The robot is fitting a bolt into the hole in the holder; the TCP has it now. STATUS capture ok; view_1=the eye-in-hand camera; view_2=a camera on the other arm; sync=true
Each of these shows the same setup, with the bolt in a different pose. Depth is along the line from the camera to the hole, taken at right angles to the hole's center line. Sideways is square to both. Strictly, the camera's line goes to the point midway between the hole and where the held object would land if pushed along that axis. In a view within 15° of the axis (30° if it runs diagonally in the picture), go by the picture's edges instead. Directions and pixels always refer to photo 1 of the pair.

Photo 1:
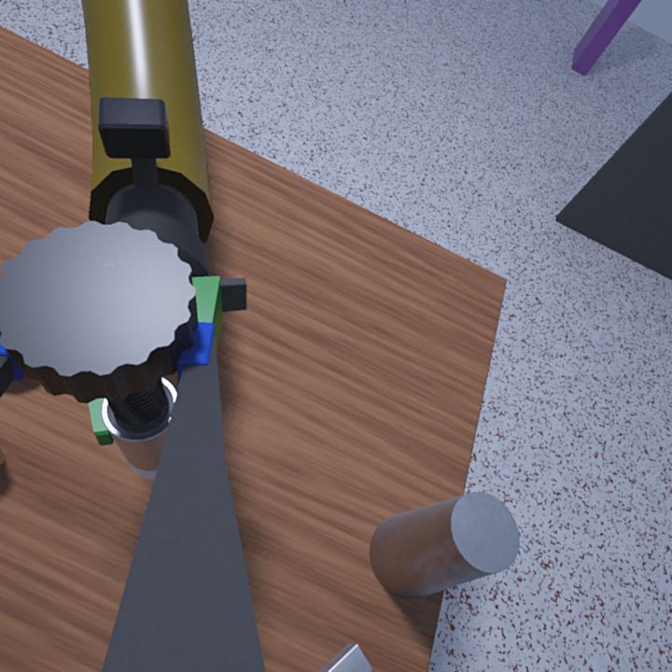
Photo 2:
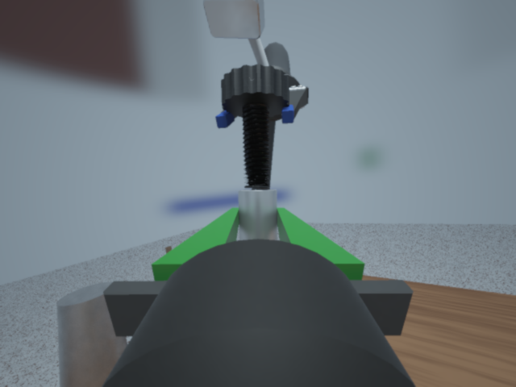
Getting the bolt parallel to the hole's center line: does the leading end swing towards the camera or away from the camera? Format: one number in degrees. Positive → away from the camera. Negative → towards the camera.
0.0
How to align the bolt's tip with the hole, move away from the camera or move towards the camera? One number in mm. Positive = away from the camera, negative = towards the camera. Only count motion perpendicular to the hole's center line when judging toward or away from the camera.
-0.1
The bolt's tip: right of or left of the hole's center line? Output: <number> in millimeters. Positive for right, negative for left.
0.1
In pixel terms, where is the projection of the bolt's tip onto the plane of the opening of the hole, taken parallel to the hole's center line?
(141, 405)

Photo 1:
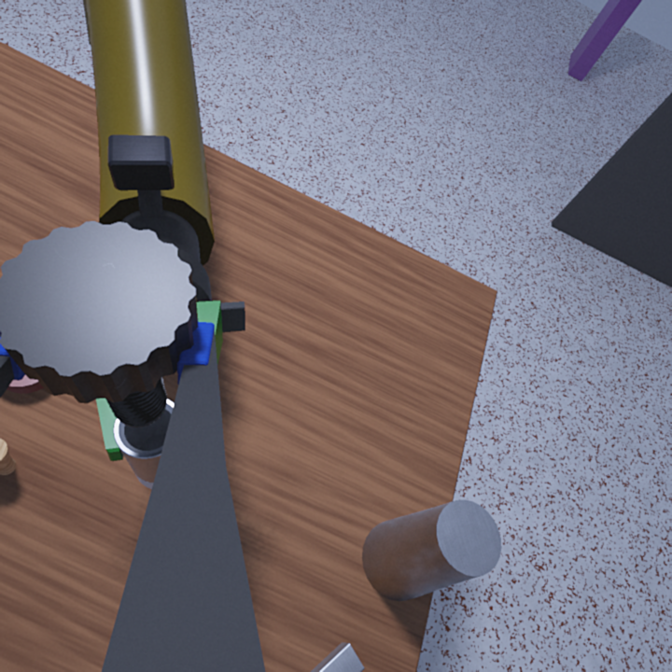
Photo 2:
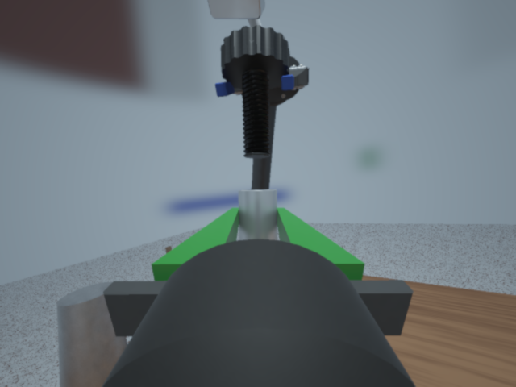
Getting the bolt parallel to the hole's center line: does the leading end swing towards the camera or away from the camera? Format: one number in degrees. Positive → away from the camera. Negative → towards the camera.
0.0
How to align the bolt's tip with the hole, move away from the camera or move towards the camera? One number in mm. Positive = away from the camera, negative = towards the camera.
0.0
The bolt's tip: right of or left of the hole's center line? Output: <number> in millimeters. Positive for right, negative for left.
0.0
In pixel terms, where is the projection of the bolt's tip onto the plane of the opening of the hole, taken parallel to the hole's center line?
(149, 425)
